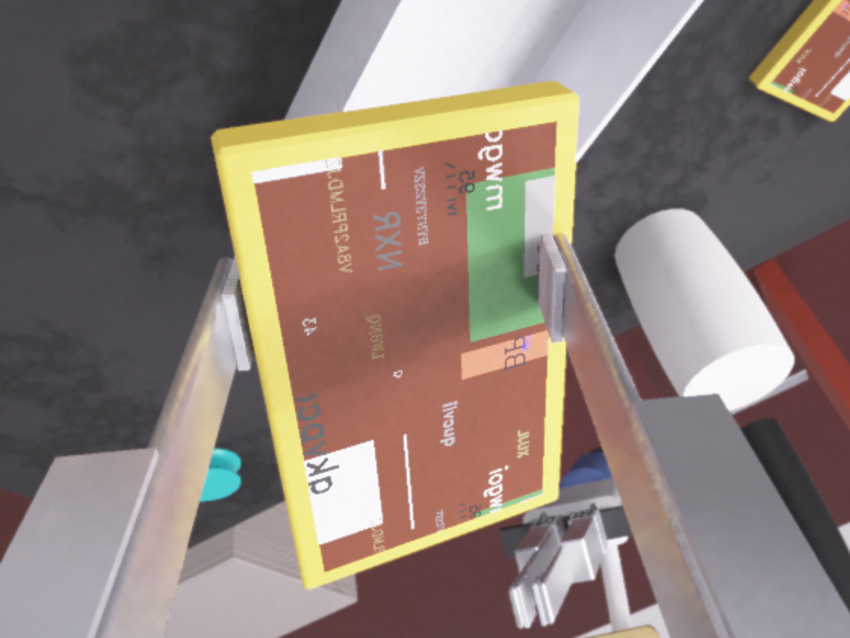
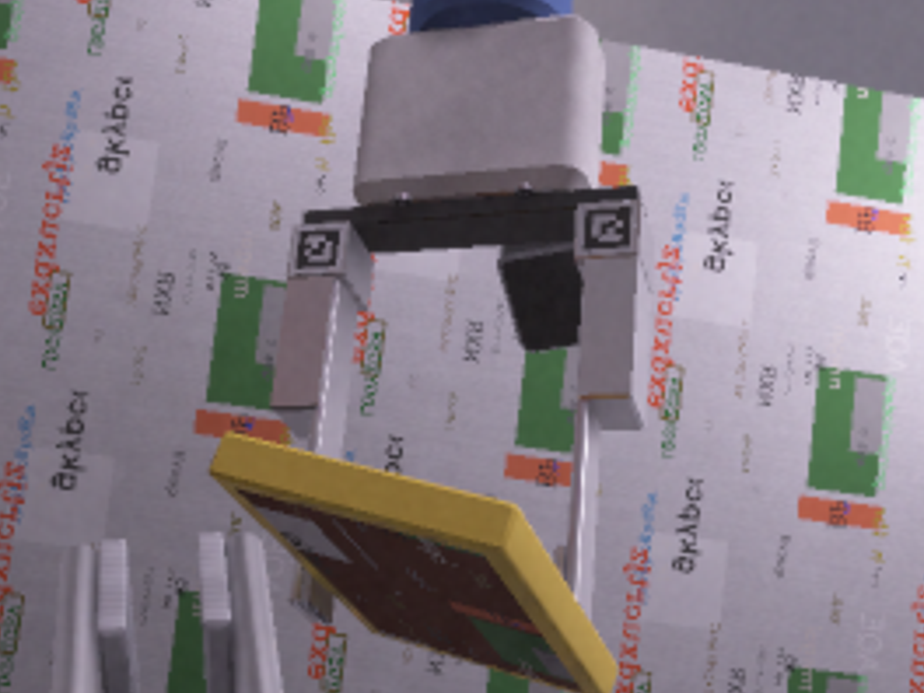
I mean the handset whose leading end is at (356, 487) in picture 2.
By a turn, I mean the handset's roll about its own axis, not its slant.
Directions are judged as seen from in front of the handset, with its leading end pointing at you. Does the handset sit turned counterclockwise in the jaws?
No
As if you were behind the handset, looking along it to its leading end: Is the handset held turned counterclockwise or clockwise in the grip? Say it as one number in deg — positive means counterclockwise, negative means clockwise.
+15
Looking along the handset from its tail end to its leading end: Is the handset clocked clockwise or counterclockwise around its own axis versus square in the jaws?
Counterclockwise
